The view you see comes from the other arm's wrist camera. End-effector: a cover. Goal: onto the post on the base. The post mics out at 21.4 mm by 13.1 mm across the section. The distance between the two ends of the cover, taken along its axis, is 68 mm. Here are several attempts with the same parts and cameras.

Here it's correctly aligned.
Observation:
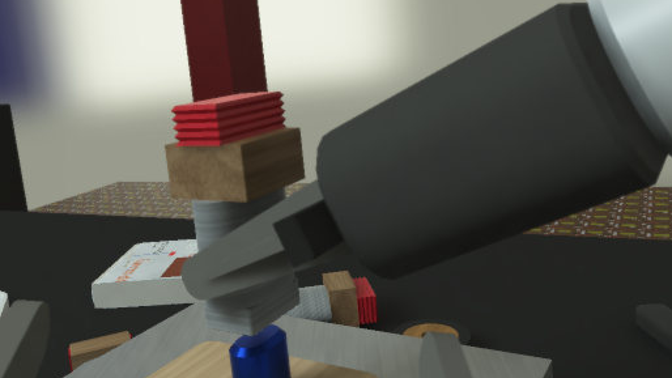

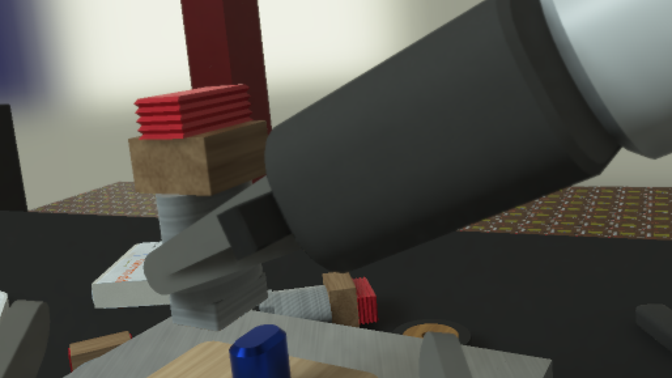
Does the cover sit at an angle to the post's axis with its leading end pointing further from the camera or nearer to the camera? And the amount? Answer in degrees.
Further, 0.1°

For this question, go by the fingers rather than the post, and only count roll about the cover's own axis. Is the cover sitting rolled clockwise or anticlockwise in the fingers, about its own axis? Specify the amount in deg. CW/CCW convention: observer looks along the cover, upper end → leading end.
Anticlockwise, 2.2°

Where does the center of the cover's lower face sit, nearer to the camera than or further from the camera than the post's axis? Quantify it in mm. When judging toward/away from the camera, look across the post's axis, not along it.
Nearer, 0.5 mm

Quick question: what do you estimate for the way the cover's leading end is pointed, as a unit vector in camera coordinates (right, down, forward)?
[0.10, 0.98, 0.16]

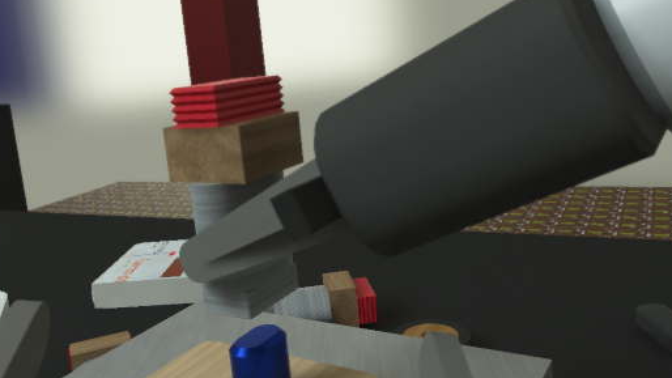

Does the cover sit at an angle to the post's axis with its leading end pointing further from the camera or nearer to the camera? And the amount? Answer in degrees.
Nearer, 0.1°

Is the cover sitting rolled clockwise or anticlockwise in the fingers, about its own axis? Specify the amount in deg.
0.0°

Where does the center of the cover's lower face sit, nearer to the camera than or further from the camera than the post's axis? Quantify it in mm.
Further, 0.3 mm

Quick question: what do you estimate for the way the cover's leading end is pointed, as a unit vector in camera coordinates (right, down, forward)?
[0.10, 0.98, 0.15]

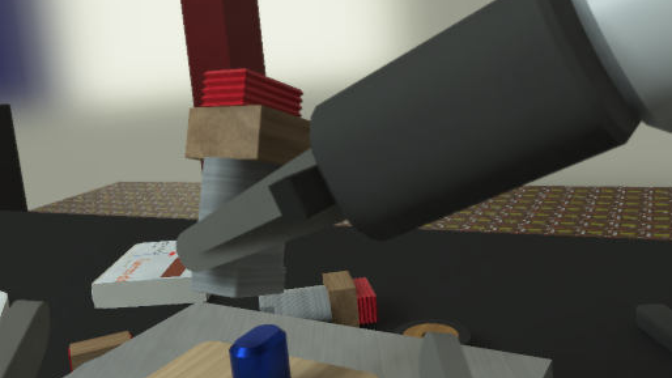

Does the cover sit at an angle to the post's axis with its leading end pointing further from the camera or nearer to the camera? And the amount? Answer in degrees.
Nearer, 13.9°

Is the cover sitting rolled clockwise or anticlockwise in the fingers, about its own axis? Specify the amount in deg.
Clockwise, 0.1°

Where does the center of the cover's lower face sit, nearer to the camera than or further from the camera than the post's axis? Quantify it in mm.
Further, 3.7 mm

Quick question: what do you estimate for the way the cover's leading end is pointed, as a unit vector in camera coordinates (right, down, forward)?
[-0.08, 0.99, -0.11]

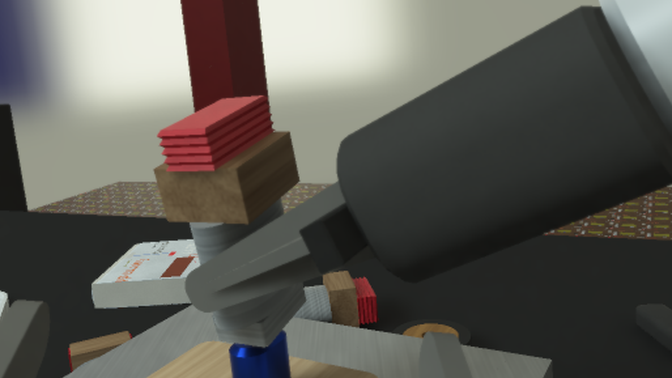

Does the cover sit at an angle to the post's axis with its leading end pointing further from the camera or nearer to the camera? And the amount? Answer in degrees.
Further, 7.4°

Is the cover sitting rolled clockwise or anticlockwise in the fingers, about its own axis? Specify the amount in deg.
Clockwise, 0.1°

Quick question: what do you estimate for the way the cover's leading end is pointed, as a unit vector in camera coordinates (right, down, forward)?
[0.19, 0.94, 0.28]

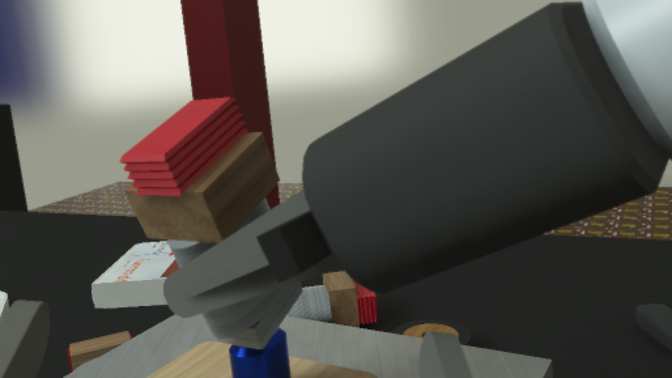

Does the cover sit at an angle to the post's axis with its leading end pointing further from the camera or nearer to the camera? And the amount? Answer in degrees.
Further, 15.4°

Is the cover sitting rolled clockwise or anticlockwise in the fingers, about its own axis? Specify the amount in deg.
Clockwise, 0.3°

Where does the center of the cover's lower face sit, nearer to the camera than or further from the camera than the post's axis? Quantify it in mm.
Nearer, 0.3 mm

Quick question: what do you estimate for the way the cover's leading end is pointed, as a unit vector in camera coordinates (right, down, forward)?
[0.30, 0.86, 0.42]

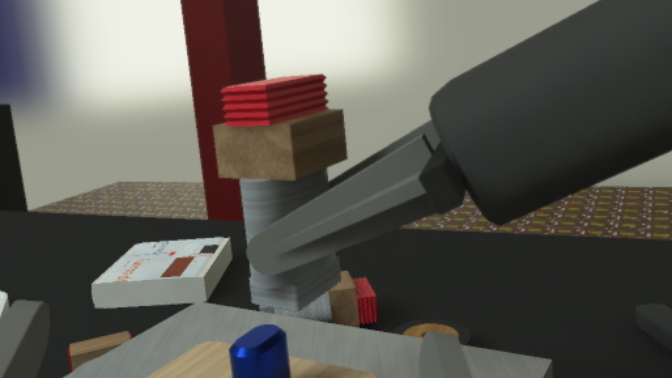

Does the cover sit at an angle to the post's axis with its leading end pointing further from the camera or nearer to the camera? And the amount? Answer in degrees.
Further, 0.5°

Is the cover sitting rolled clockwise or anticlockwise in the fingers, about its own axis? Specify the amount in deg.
Clockwise, 15.9°

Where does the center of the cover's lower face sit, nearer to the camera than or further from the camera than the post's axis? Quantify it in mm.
Further, 5.6 mm

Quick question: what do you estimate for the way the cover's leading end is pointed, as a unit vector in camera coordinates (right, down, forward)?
[0.10, 0.98, 0.16]

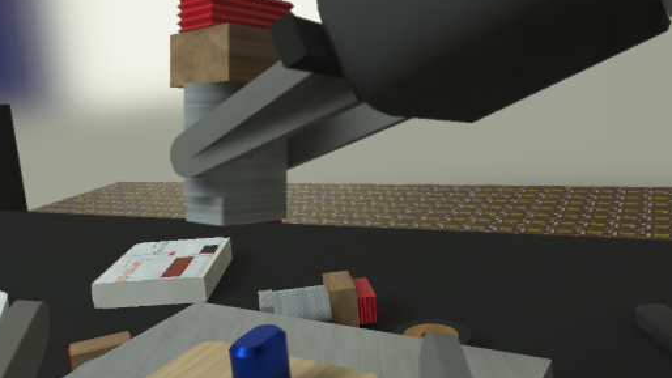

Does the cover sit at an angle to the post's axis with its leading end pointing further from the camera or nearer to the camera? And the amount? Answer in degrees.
Nearer, 7.7°

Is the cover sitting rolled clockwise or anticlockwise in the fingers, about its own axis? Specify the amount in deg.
Clockwise, 11.8°

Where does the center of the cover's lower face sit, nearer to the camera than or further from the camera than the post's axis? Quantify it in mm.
Further, 1.5 mm

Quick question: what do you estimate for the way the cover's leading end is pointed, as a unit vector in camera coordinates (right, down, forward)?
[0.00, 1.00, 0.01]
